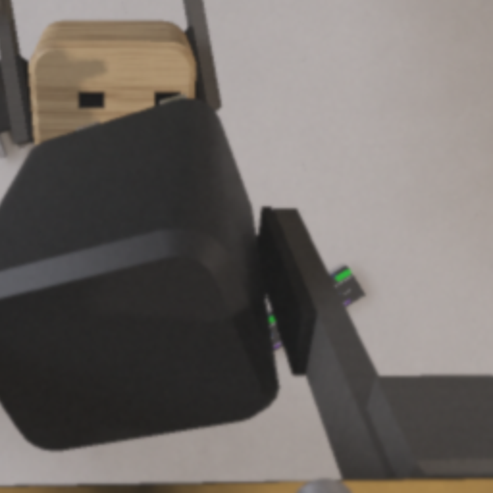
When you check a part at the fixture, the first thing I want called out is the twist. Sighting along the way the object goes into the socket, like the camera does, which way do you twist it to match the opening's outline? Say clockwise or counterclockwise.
clockwise

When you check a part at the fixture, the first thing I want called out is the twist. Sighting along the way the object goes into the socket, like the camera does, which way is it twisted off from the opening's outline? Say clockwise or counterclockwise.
counterclockwise

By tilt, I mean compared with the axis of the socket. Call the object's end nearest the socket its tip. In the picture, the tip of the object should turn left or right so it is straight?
left

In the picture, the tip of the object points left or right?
right

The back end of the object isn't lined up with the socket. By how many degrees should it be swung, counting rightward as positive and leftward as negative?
+7°

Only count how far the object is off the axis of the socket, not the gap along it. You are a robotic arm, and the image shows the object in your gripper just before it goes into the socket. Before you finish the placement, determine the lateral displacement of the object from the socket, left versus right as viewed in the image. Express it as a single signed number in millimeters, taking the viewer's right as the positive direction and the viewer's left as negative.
+4 mm

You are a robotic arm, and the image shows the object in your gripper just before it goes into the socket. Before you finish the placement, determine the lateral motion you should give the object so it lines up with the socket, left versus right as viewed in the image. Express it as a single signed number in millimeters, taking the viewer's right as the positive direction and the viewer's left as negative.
-4 mm

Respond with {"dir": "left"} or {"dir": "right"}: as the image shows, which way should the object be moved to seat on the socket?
{"dir": "left"}

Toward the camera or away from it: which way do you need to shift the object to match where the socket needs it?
Away
